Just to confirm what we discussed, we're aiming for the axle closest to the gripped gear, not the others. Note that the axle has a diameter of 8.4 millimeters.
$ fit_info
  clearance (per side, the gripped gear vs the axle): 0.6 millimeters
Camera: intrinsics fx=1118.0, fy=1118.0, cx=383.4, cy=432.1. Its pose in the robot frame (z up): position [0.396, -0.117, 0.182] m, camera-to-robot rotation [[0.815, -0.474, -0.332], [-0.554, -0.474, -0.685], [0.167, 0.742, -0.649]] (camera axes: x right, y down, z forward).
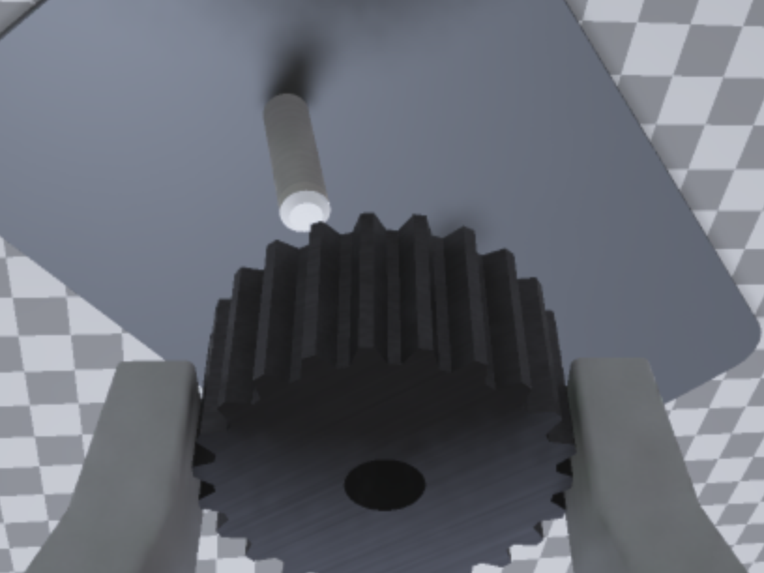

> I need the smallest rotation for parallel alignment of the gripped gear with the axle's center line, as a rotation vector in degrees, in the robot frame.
[6, 7, 0]
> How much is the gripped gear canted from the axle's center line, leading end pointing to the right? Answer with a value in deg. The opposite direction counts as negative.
+9
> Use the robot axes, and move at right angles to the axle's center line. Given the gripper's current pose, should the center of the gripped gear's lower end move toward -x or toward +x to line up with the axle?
-x
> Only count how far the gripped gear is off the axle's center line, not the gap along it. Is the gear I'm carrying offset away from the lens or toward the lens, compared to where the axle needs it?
It's offset toward the lens.
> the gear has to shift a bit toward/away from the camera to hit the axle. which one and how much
away, 11 mm
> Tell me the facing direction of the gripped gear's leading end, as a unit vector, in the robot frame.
[0.13, -0.10, -0.99]
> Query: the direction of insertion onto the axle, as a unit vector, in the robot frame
[0.00, 0.00, -1.00]
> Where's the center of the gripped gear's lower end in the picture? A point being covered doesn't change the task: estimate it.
(383, 352)
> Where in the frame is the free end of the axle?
(306, 216)
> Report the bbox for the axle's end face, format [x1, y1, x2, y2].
[289, 203, 322, 230]
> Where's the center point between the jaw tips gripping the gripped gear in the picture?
(383, 410)
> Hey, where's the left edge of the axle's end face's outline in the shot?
(289, 220)
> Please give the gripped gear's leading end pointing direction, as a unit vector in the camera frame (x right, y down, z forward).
[-0.01, -0.74, 0.67]
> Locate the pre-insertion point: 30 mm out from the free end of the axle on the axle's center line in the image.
(331, 342)
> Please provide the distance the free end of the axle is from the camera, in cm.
18.9 cm
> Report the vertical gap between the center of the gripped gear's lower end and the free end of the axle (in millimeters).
45
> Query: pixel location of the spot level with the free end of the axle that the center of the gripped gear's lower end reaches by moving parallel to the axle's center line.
(335, 152)
